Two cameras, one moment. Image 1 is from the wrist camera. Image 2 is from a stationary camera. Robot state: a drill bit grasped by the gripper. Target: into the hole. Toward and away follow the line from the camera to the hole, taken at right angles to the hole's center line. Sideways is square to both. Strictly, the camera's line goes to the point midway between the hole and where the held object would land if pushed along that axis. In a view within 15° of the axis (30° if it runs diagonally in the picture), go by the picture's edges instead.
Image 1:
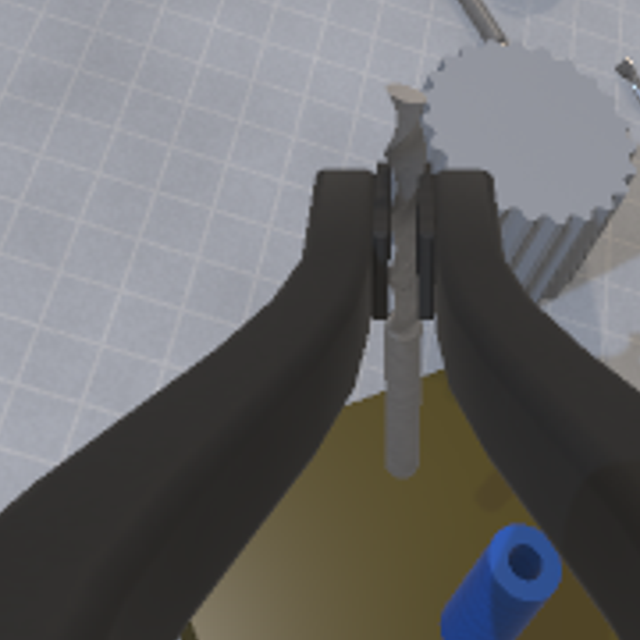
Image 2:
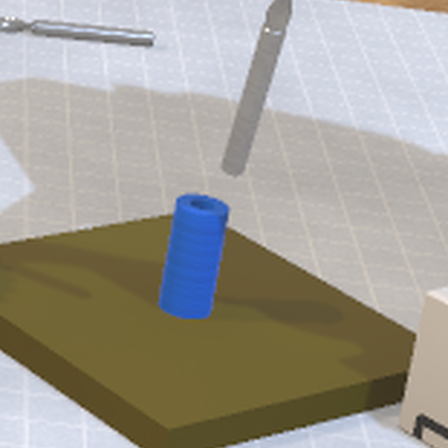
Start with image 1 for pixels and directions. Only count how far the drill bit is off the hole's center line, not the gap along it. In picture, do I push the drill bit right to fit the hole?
Yes
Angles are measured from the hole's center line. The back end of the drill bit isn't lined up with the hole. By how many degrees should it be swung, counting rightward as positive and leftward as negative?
+13.3°
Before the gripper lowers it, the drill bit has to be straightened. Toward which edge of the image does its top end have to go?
Right
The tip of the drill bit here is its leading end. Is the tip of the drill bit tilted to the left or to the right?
The tip is tilted to the right.
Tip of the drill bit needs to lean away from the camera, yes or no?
No
